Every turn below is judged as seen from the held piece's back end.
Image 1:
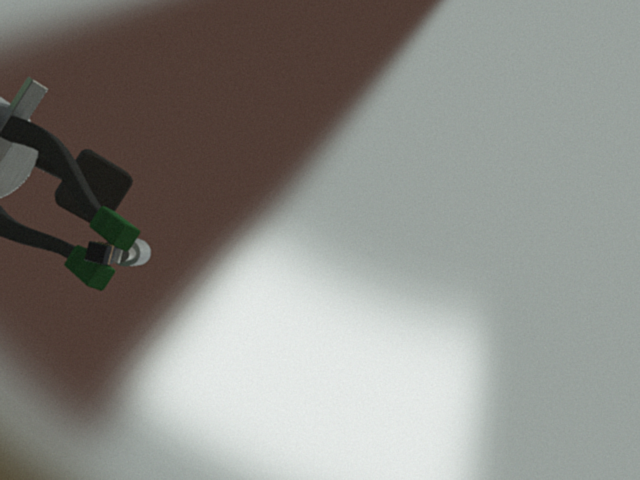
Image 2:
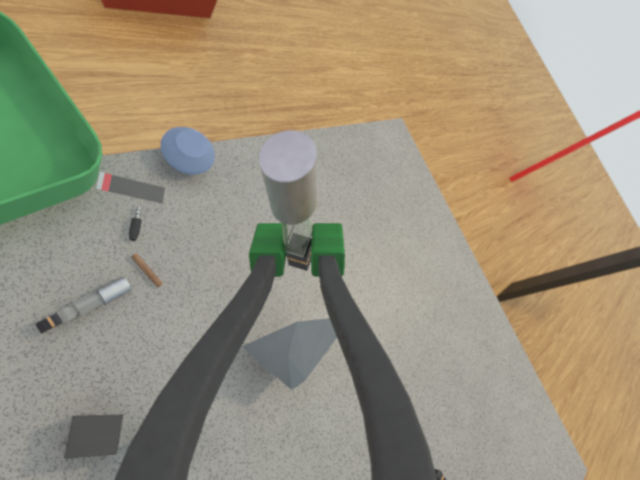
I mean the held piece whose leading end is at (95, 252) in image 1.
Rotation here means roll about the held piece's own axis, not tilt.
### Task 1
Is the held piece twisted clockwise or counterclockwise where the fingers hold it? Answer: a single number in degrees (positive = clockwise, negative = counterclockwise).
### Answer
18
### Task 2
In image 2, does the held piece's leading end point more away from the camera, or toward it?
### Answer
Away
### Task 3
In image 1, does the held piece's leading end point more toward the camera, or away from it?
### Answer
Toward
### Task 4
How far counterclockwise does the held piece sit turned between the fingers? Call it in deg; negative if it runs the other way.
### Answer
-18
